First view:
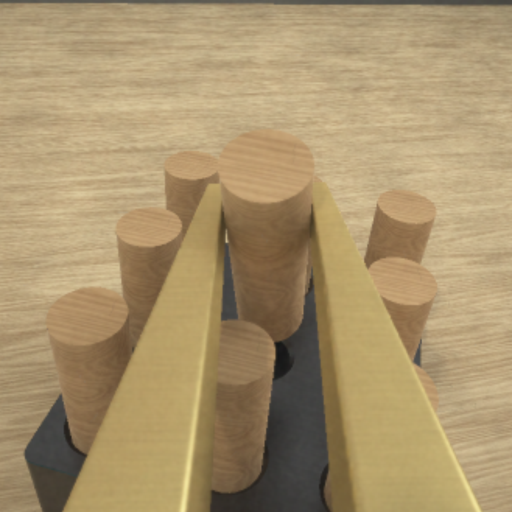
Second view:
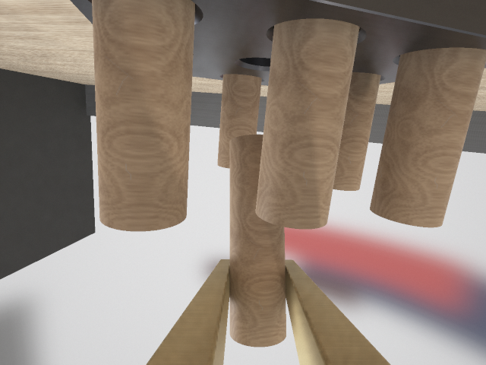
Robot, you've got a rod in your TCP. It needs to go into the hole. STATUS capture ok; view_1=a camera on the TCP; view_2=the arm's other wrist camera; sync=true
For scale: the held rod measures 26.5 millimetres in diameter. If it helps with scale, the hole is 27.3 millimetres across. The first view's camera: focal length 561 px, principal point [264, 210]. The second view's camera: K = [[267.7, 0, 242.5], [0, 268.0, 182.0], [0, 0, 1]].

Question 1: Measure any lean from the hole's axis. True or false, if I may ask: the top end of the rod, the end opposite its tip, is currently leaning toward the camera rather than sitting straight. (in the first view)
True

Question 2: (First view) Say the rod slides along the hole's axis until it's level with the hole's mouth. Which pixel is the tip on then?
[263, 371]

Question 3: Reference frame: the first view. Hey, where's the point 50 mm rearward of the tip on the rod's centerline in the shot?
[268, 245]

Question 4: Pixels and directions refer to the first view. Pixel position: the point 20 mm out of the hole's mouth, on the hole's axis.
[263, 323]

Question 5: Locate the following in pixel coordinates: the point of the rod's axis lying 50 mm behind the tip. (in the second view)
[257, 242]

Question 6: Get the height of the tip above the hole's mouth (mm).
37.7 mm

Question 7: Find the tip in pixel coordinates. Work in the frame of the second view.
[256, 141]

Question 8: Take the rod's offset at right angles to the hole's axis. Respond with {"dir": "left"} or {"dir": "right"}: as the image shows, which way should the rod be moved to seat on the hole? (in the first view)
{"dir": "left"}

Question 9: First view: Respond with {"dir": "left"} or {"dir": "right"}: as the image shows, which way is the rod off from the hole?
{"dir": "right"}

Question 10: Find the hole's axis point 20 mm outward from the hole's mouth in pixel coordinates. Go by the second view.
[261, 106]

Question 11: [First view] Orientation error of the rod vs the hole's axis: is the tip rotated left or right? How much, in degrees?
right, 4 deg

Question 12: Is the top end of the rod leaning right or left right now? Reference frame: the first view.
Left

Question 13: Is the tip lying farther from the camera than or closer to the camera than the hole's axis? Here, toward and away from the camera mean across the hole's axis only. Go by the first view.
closer

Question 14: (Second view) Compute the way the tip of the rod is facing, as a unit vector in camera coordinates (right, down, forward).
[0.00, -1.00, 0.09]

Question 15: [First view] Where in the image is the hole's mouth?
[260, 353]

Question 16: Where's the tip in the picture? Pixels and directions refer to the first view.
[270, 311]

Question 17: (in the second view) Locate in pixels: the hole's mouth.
[265, 65]

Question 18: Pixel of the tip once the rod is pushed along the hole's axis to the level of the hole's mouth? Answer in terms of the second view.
[263, 60]
